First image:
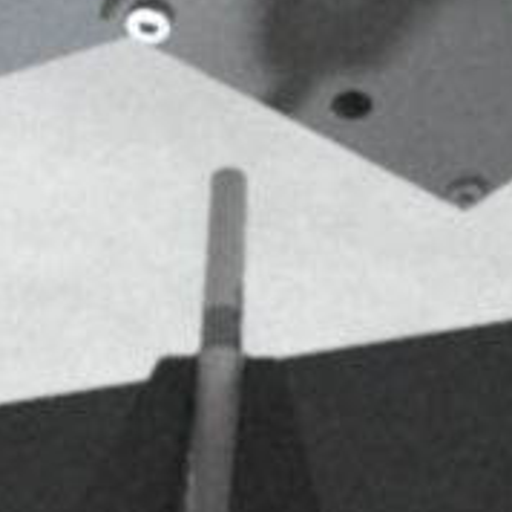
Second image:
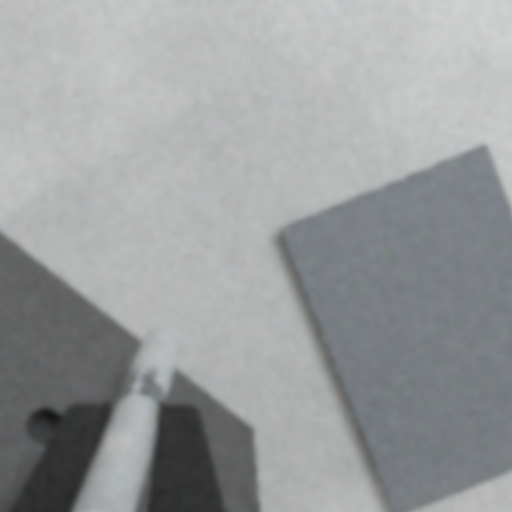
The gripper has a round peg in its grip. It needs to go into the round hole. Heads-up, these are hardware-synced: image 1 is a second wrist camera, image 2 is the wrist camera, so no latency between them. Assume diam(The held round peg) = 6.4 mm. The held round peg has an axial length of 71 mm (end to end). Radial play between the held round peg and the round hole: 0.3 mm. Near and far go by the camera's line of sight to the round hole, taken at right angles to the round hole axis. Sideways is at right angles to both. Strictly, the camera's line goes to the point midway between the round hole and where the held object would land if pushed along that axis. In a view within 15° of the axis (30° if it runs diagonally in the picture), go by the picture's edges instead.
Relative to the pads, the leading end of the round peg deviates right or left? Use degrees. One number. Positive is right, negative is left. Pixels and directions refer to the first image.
-2
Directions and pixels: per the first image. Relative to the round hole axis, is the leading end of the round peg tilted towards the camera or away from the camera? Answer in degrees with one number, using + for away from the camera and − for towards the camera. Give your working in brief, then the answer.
Leading end at [229, 175]
50 mm back along its center line: [215, 455]
If it were straight, that would be at [204, 464]
The difference has a component of 8.6 px towards the camera
At about 3.0 px/mm, that's 8.6 / 3.0 = 2.9 mm
Its rear end leans asin(2.9 / 50) = 3° that way, so its leading end points away from the camera
Answer: 3
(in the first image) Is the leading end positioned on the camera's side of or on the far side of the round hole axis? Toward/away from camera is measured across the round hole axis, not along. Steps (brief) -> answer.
The first image: leading end at [229, 175], round hole at [352, 105]
The second image: leading end at [162, 341], round hole at [45, 427]
Let g be the gap along the axis, d the offset away from the first image's camera, and s the offset to the right in the first image
s ≈ -19.8 mm
In the first image it looks 11.5 mm out along the axis: 0.73 g + 0.68 d + 0.06 s = 11.5
In the second image it looks -21.4 mm out along the axis: 0.35 g - 0.84 d + 0.42 s = -21.4
Solving: g = 2.1 mm, d = 16.4 mm
Answer: Far side
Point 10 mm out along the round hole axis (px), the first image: [353, 153]
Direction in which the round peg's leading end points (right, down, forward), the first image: [-0.02, -0.71, 0.70]
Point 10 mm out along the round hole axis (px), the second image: [35, 446]
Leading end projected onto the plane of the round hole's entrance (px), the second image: [163, 338]
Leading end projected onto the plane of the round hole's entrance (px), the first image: [230, 166]
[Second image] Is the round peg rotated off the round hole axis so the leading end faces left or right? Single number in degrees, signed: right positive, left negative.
1
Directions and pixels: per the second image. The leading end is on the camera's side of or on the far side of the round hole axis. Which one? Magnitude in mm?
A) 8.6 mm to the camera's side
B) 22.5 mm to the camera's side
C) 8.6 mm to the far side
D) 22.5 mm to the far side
B
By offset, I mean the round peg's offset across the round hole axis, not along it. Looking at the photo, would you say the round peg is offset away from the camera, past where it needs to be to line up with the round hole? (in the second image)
No
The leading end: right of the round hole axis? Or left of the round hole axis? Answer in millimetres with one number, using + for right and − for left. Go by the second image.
12.5
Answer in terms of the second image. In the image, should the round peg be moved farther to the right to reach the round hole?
No
